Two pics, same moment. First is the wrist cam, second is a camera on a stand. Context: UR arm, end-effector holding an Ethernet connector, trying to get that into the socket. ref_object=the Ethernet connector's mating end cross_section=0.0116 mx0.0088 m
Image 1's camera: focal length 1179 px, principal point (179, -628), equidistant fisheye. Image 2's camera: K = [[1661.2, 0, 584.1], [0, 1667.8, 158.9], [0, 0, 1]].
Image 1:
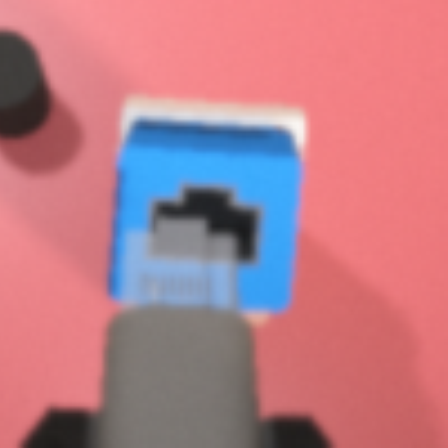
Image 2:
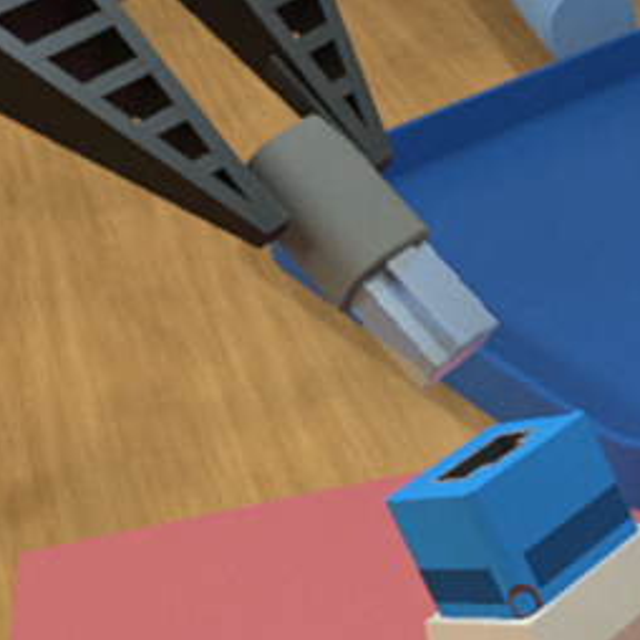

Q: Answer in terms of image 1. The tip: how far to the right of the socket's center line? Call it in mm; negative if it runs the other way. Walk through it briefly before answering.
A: Tip at (178, 252), socket at (204, 232)
Gap along the axis ≈ 13.1 mm
Pushed straight in, it lands at (183, 220)
Its miss has a component of 22.3 px to the left
Scale that way ≈ 8.46 px/mm
Offset = 22.3 / 8.46 = 2.6 mm
Final answer: -2.6
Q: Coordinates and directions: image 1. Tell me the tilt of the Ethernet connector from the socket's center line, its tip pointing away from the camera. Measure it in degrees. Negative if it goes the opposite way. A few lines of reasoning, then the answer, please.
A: Tip at (178, 252)
20 mm back along its center line: (178, 380)
If it were straight, that would be at (168, 315)
The difference has a component of 70.2 px further from the camera
At about 8.78 px/mm, that's 70.2 / 8.78 = 8.0 mm
Its tail end leans asin(8.0 / 20) = 24° that way, so its tip points nearer to the camera
Final answer: -24
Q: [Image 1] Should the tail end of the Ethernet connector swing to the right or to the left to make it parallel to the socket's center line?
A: left
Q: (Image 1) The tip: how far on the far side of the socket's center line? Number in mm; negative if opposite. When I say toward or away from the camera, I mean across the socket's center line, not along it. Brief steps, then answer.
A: Image 1: tip at (178, 252), socket at (204, 232)
Image 2: tip at (461, 357), socket at (483, 456)
Let g be the gap along the axis, d the offset away from image 1's camera, and s the offset to the right in image 1
s ≈ -2.6 mm
In image 1 it looks 2.6 mm out along the axis: 0.31 g + 0.95 d + 0.03 s = 2.6
In image 2 it looks 12.8 mm out along the axis: 0.97 g + 0.2 d - 0.12 s = 12.8
Solving: g = 13.2 mm, d = -1.5 mm
Final answer: -1.5
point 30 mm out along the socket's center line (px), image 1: (196, 319)
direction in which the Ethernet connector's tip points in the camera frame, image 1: [0.00, 0.00, 1.00]
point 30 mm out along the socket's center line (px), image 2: (385, 251)
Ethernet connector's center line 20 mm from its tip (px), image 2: (362, 246)
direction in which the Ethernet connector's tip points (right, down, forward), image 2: [0.67, 0.72, -0.17]
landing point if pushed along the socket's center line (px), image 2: (503, 445)
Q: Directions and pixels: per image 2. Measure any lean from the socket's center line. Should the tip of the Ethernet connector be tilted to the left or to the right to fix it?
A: The tip should be tilted to the left.
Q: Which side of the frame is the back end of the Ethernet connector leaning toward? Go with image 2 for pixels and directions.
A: Left
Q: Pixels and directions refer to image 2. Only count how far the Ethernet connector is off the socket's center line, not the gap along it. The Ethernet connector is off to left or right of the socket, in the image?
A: Right
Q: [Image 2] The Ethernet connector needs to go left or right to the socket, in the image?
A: Left
